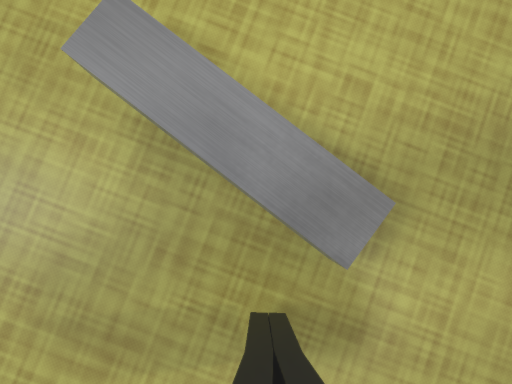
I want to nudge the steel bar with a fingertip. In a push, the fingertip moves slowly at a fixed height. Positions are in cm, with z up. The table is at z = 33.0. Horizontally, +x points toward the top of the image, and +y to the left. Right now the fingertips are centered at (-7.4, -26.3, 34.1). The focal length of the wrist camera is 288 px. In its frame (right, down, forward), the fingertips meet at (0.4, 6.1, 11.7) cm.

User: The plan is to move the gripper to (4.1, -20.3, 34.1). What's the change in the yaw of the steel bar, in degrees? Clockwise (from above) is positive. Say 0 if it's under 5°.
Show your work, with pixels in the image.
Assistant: The push goes from (266, 341) to (126, 65).
In the image, it goes mostly up.
The center of mass is at (230, 134).
The push's line passes left of the center of mass.
Pushing up, left of the center of mass, turns it clockwise.
Answer: 14
